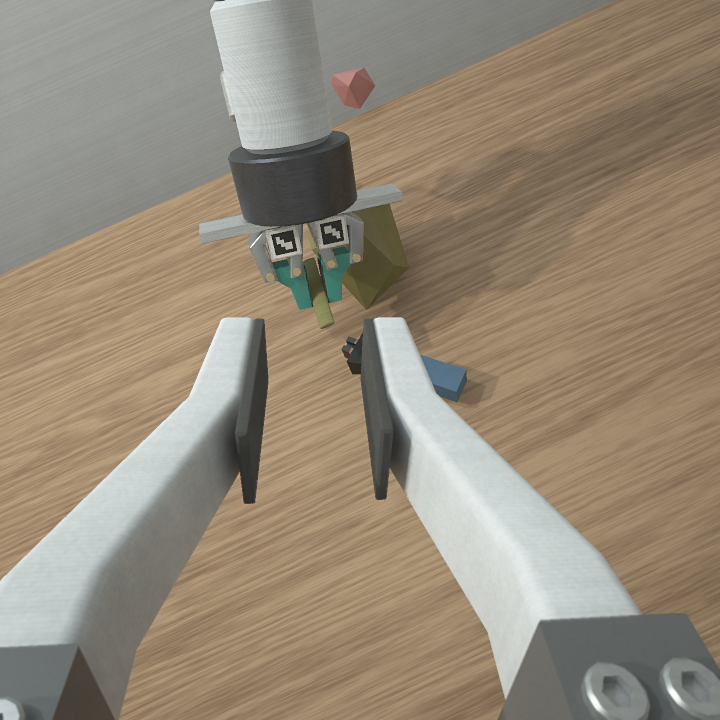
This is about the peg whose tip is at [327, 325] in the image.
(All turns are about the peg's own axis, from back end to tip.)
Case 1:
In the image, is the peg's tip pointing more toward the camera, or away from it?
Toward
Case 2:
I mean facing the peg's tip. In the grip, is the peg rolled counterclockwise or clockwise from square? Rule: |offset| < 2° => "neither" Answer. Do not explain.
Counterclockwise
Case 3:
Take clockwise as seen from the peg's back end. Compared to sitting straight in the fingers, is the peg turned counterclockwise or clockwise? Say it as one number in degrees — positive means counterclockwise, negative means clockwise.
-17
